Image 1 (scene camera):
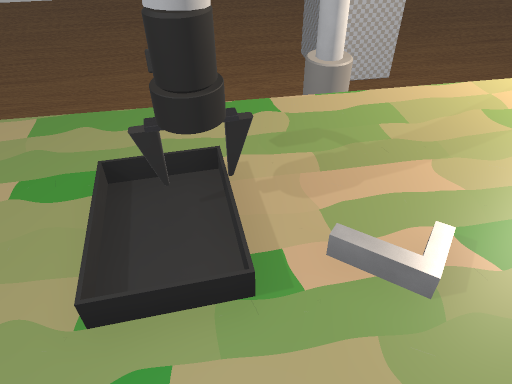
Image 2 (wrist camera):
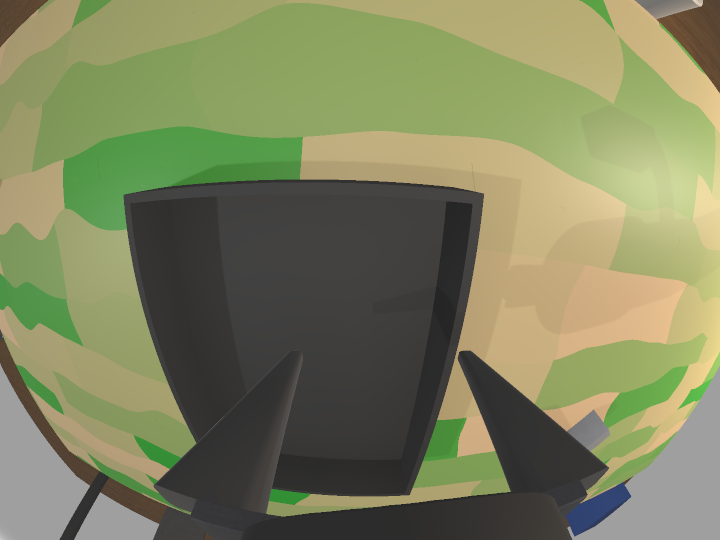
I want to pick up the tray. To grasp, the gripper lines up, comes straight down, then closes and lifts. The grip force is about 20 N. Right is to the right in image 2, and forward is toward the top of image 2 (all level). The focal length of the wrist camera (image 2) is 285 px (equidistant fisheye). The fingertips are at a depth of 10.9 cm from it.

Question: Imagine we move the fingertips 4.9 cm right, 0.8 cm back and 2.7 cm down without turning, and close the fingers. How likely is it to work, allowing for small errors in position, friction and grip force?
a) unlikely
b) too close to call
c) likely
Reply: c
